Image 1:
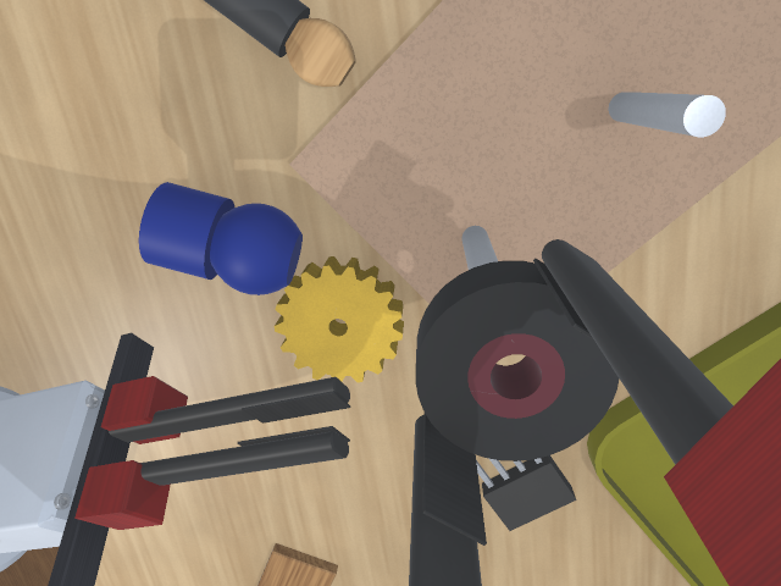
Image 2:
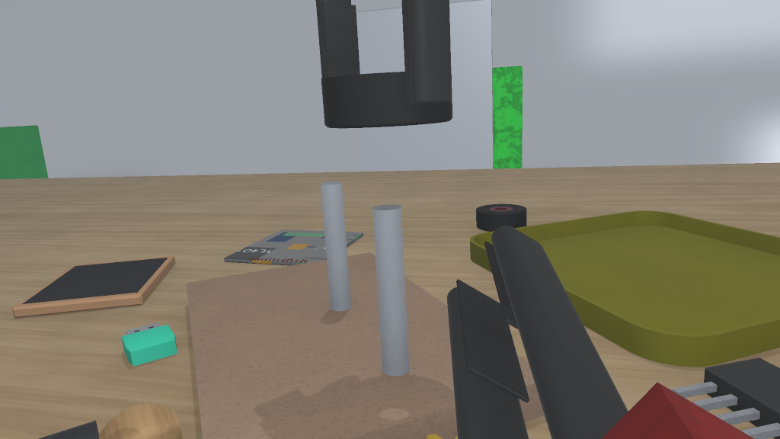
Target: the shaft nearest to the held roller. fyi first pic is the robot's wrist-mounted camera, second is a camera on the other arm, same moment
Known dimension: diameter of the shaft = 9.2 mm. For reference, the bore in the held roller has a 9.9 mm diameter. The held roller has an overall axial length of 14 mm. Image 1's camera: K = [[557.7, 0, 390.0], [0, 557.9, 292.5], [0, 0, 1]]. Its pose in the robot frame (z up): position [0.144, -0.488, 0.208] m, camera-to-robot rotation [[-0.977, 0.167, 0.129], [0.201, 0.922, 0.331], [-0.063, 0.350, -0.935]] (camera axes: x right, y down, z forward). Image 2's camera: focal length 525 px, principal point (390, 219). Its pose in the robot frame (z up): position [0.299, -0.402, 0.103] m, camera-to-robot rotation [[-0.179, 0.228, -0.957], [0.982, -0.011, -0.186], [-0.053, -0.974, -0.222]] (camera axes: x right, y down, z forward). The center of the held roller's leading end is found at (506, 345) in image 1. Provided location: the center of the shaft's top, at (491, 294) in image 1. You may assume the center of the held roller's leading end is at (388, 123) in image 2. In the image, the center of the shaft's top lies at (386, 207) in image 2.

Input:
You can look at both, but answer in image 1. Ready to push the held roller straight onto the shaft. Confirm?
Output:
No. Move the held roller 2.0 mm toward the viewer. Then slide it straight on.
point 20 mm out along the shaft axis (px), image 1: (501, 325)
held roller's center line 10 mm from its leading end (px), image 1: (513, 366)
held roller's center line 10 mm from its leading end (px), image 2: (386, 90)
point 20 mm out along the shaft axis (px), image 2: (383, 144)
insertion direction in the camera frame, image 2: [0.05, 0.97, 0.22]
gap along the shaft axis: 26.3 mm
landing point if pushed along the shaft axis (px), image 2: (393, 207)
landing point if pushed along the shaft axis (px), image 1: (493, 301)
